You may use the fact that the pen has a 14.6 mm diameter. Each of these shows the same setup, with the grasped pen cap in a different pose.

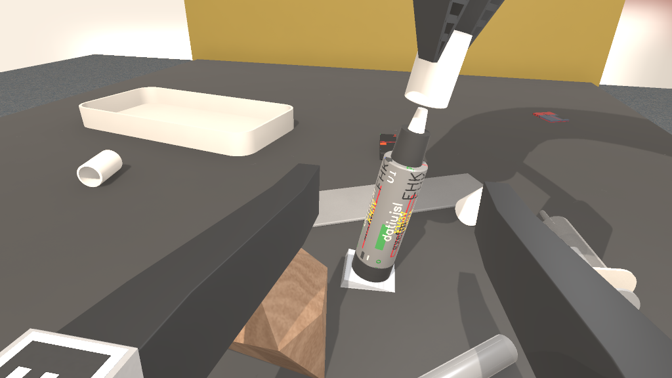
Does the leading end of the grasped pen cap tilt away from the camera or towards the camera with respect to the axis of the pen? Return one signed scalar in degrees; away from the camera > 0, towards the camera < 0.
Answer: 0.0
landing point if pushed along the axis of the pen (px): (422, 108)

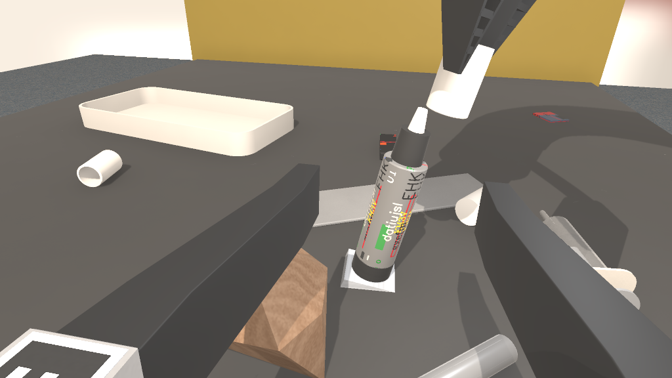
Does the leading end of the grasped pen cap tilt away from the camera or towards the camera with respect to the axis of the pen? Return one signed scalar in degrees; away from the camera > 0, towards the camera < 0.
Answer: -2.1
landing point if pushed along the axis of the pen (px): (446, 112)

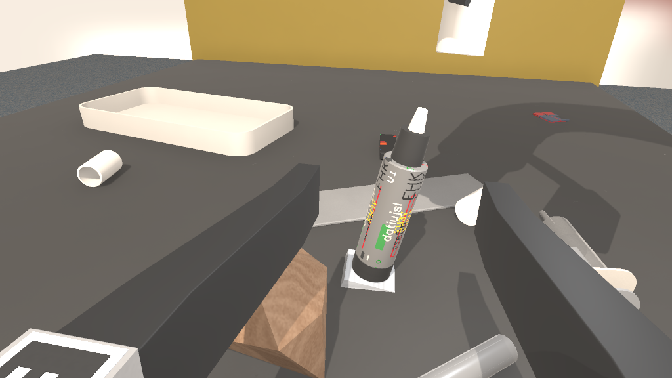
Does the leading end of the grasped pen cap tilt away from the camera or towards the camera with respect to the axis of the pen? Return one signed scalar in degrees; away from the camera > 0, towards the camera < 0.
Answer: -5.1
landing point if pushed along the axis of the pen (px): (438, 112)

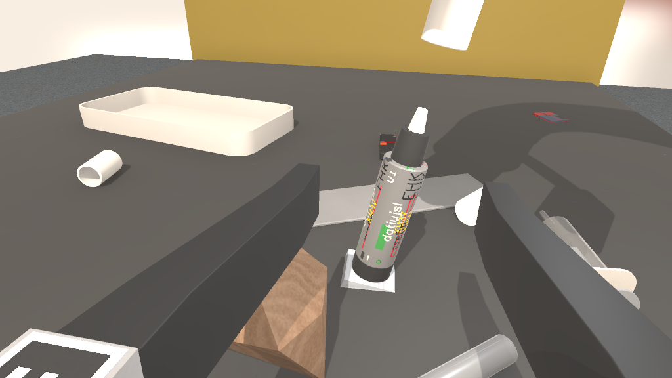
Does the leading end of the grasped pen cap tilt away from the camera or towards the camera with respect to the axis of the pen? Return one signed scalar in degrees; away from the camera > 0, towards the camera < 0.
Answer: 0.0
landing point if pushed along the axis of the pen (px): (422, 108)
